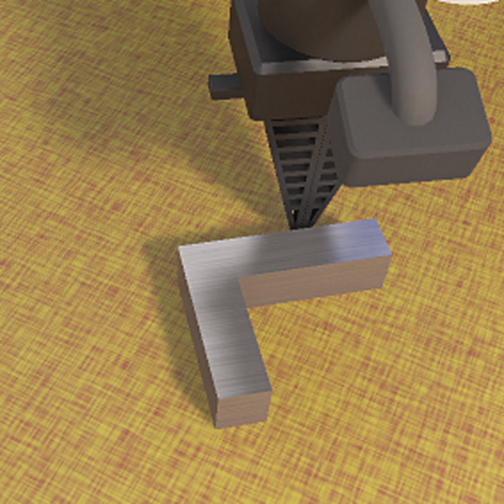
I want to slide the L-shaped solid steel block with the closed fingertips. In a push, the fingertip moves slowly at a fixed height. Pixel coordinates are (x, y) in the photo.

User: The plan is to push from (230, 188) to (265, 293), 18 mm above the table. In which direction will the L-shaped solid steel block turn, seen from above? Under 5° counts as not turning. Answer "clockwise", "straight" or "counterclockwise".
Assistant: straight
